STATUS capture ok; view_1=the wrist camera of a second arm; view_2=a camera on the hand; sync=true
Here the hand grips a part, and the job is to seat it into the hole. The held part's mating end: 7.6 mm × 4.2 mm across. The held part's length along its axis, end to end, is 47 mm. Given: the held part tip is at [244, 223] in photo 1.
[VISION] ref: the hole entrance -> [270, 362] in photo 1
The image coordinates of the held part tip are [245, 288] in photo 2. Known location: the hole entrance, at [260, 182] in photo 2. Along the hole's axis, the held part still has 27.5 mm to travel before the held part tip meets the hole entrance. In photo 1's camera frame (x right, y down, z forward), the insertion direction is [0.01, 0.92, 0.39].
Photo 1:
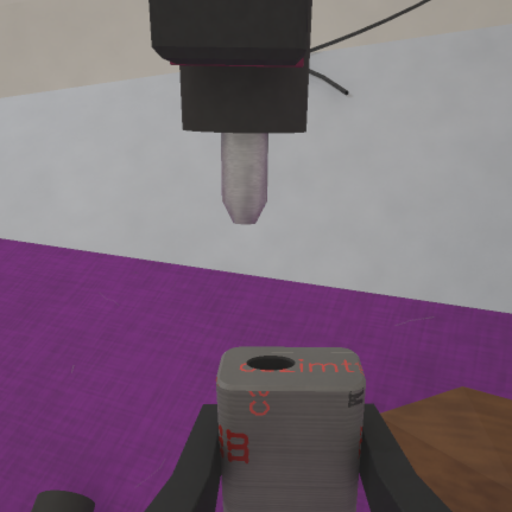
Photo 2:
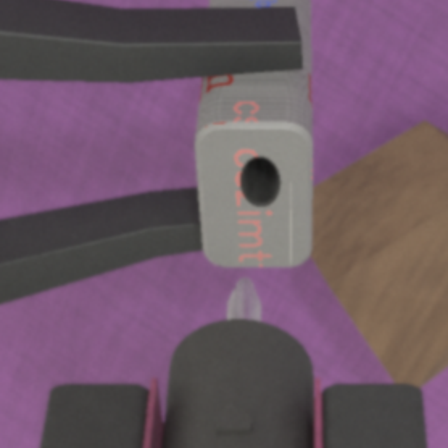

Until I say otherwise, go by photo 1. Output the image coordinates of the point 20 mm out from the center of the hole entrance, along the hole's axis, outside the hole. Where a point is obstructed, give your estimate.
[270, 263]
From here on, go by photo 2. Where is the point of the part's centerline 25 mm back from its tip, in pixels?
[238, 441]
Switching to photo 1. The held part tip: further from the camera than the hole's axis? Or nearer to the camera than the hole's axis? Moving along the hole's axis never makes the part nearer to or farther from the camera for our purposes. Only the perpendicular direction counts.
Nearer
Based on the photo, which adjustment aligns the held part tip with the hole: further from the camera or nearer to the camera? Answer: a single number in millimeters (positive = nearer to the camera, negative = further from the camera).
-1.0
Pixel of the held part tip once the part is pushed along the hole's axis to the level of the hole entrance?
[248, 365]
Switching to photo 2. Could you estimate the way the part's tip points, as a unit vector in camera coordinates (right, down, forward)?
[0.00, -0.75, 0.66]
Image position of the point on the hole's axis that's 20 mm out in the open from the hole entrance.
[257, 273]
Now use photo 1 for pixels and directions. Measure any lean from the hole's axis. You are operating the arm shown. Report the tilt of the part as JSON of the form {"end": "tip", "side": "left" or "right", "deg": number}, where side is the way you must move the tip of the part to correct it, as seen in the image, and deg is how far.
{"end": "tip", "side": "right", "deg": 1.6}
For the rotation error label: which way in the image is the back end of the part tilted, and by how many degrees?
Right, 1.6°
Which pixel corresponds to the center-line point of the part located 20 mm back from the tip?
[244, 94]
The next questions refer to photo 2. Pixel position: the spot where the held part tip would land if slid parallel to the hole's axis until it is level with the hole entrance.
[251, 158]
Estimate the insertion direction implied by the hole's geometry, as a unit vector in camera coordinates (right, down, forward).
[0.00, -0.73, 0.68]
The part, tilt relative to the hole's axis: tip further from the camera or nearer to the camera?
Nearer
